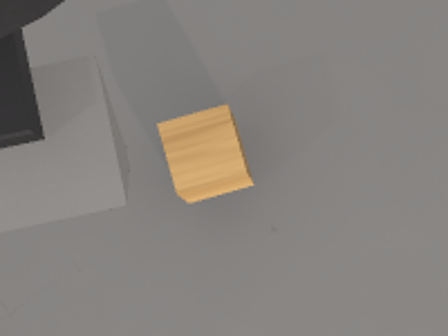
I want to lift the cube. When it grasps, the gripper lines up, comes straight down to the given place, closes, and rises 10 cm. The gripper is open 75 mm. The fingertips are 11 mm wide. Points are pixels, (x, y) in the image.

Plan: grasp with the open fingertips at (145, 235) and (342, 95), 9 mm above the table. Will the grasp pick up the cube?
Yes
